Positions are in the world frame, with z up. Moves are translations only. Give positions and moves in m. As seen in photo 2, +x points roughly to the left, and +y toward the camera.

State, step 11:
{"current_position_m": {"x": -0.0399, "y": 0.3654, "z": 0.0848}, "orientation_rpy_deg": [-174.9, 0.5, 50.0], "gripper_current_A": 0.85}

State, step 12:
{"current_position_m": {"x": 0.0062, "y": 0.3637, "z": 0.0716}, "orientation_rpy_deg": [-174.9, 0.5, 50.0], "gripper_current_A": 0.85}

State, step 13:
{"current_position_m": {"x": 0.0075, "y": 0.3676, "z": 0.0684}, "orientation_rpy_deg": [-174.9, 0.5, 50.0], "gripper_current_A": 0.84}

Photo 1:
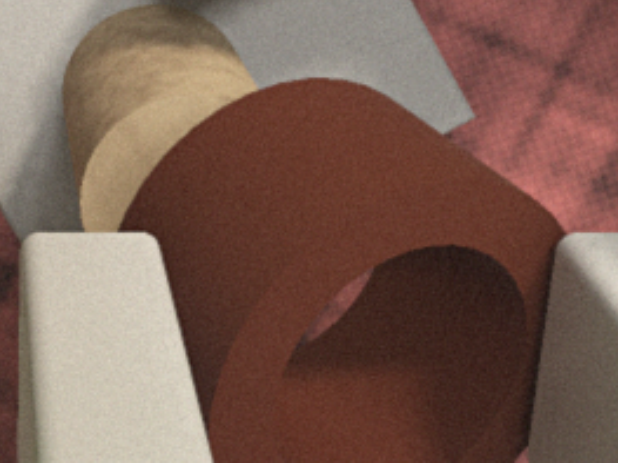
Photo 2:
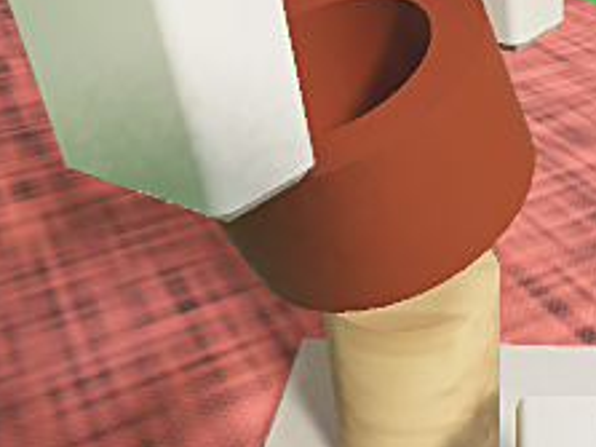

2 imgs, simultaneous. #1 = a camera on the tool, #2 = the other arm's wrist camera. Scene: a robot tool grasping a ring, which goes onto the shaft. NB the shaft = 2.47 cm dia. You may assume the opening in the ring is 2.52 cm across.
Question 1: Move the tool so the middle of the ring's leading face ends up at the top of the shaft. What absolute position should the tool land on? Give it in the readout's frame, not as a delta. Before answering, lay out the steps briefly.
Now at {"x": 0.0075, "y": 0.3676, "z": 0.0684}
Move by {"x": -0.0017, "y": -0.0057, "z": -0.0169}
x: 0.0075 - 0.0017 = 0.0058
y: 0.3676 - 0.0057 = 0.3619
z: 0.0684 - 0.0169 = 0.0515
Answer: {"x": 0.0058, "y": 0.3619, "z": 0.0515}
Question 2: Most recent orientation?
[-174.9, 0.5, 50.0]
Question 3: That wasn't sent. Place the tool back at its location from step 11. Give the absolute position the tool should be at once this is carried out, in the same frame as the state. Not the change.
{"x": -0.0399, "y": 0.3654, "z": 0.0848}
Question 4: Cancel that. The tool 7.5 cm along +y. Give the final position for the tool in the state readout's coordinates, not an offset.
{"x": 0.0075, "y": 0.4426, "z": 0.0684}
